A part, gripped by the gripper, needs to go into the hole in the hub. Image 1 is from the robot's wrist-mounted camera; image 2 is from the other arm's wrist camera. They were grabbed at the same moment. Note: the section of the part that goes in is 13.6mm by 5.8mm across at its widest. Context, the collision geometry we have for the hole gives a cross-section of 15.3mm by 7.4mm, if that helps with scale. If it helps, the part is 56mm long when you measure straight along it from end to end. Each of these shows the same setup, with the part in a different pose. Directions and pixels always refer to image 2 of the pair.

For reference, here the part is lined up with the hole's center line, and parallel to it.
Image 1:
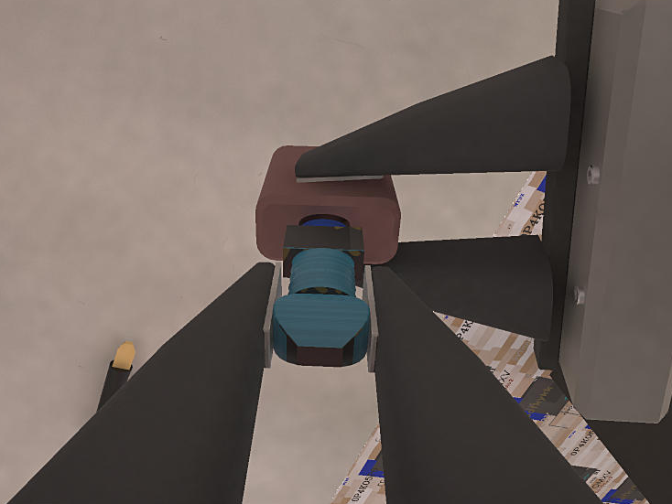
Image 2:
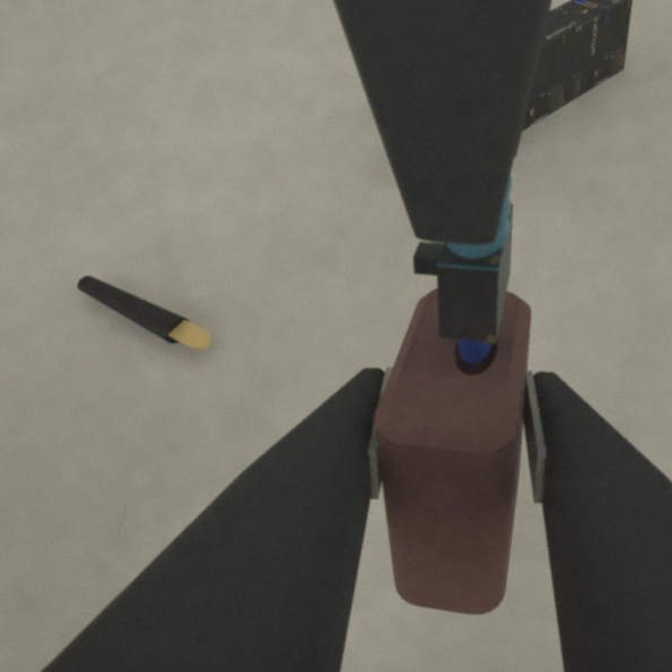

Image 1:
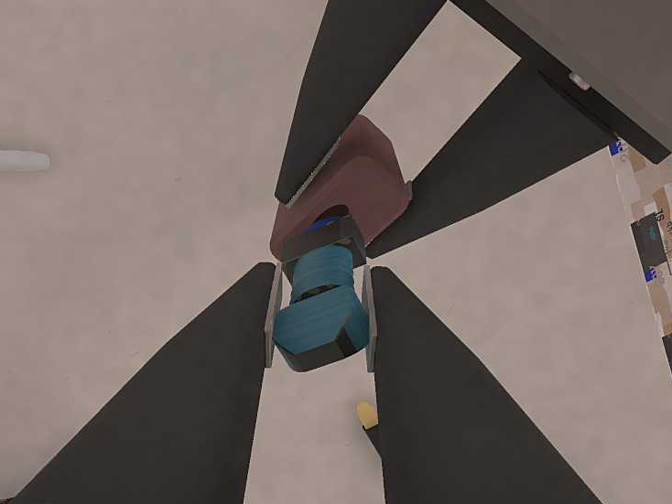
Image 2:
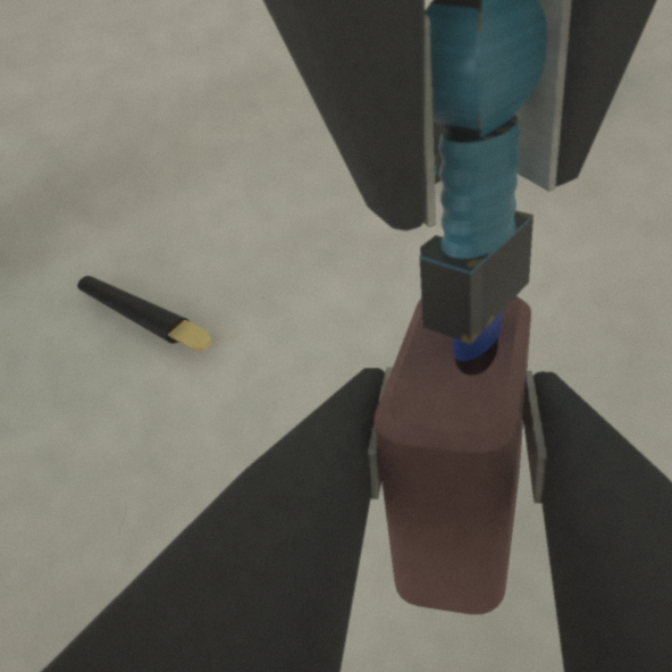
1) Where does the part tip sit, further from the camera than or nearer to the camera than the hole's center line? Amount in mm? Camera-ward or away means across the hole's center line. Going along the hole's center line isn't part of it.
further, 1.8 mm

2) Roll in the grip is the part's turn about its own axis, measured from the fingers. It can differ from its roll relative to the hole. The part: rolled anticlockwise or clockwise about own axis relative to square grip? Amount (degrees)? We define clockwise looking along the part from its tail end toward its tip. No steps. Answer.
anticlockwise, 27°

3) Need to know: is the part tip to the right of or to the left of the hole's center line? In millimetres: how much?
right, 0.2 mm
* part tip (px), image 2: (478, 340)
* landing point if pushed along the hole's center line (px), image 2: (478, 340)

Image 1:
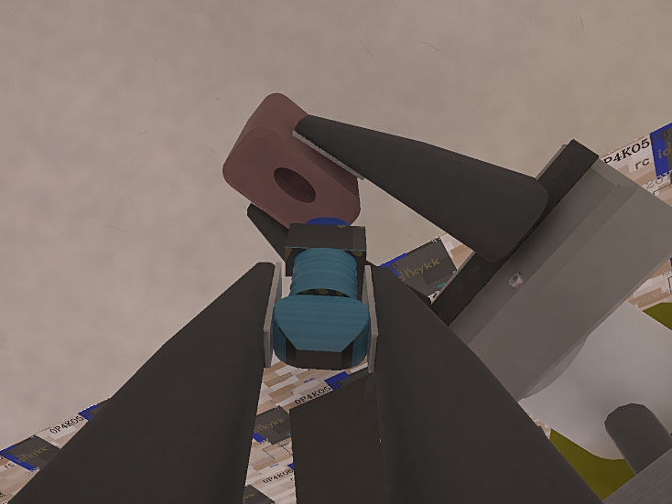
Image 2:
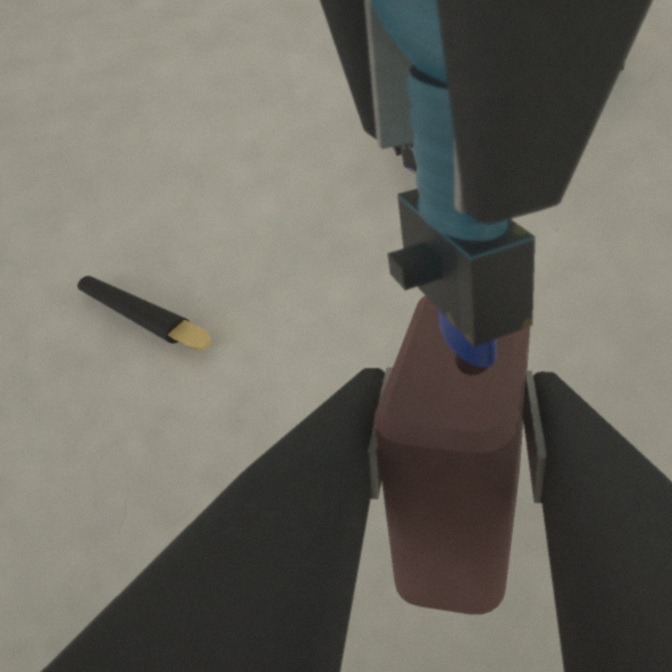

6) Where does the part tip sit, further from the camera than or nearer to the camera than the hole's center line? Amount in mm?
nearer, 12.7 mm

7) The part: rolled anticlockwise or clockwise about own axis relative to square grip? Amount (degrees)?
0°

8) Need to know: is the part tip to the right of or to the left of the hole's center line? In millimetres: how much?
left, 1.5 mm
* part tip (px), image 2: (467, 342)
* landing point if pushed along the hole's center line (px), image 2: (467, 397)

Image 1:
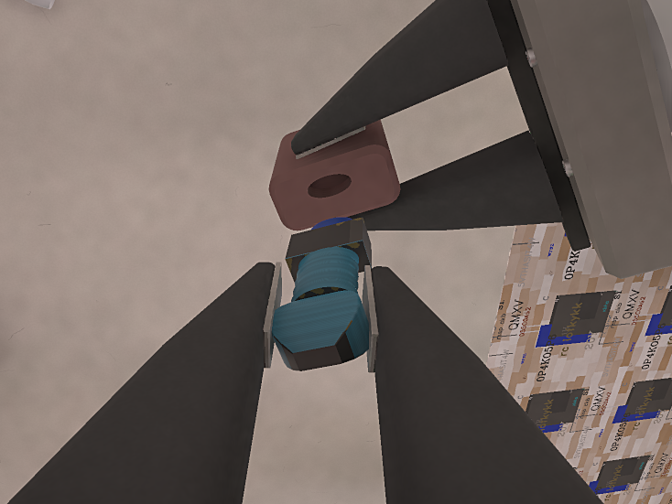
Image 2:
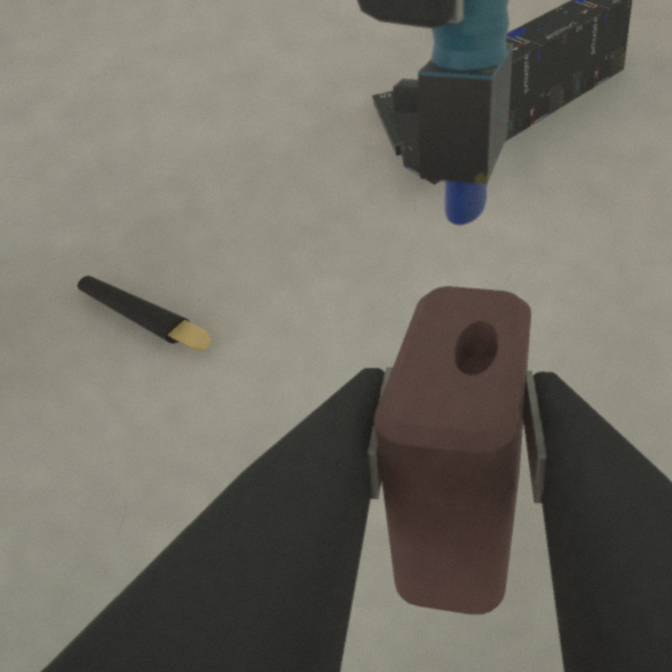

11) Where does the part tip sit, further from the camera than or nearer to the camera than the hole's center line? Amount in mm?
nearer, 0.3 mm

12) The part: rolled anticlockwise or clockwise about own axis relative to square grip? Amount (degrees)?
anticlockwise, 19°

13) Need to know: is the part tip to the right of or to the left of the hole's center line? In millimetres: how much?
left, 1.8 mm
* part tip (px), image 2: (465, 207)
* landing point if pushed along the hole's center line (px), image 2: (466, 348)

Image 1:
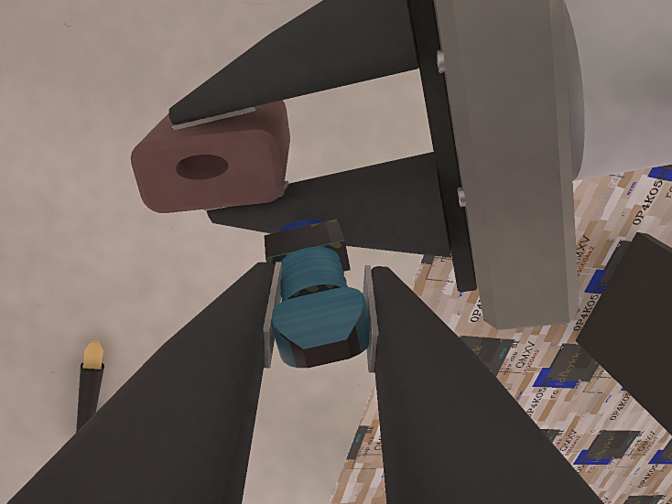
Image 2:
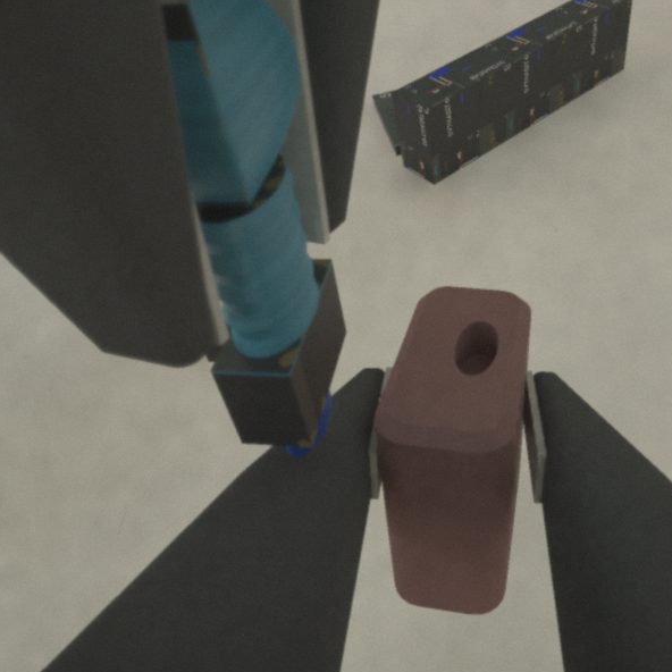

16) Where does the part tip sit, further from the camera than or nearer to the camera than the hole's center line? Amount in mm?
nearer, 19.2 mm

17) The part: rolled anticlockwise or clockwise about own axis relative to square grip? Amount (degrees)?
anticlockwise, 12°

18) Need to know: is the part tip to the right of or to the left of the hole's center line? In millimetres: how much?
left, 26.8 mm
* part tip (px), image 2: (309, 420)
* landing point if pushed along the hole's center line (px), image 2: (314, 443)
